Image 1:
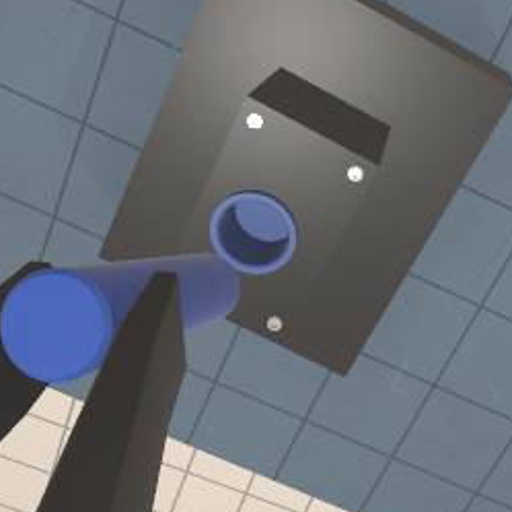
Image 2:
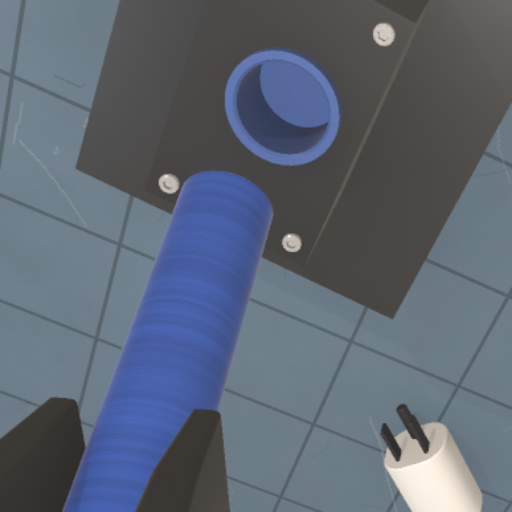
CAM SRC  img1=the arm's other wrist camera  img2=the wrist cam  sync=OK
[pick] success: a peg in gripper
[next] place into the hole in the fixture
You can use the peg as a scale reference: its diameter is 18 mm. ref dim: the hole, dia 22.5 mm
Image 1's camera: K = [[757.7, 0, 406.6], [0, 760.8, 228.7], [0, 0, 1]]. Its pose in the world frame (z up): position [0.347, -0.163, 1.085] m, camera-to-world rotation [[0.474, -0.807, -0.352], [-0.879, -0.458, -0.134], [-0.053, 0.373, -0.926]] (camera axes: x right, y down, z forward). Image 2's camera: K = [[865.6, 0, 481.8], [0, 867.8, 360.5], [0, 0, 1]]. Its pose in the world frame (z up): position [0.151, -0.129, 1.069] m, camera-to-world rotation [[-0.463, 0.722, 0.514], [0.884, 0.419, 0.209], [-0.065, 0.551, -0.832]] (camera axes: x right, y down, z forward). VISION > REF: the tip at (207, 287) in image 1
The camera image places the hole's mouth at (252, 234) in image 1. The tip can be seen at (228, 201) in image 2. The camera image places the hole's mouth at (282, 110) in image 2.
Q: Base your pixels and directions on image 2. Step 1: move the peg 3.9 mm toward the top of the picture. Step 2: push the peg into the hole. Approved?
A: Not yet. Swing the peg's tail end 22 deg toward the top of the picture, pivoting on its tip. Then make that move, and slide it straight in.
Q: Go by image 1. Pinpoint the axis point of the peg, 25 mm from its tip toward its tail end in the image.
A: (174, 295)
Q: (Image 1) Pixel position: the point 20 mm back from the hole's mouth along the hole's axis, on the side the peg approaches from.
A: (236, 260)
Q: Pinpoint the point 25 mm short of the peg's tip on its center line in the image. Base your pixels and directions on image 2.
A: (196, 299)
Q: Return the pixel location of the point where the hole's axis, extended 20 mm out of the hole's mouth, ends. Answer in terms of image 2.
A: (258, 138)
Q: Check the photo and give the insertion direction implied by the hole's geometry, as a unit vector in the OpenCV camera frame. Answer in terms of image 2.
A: [0.06, -0.55, 0.83]
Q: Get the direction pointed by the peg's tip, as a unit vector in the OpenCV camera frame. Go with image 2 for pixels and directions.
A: [0.07, -0.82, 0.56]
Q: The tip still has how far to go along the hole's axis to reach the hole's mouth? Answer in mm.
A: 45.8 mm
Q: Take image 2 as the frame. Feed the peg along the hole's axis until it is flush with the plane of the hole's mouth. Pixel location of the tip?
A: (286, 126)
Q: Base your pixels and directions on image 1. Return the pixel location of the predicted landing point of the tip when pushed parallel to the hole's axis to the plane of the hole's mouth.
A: (250, 223)
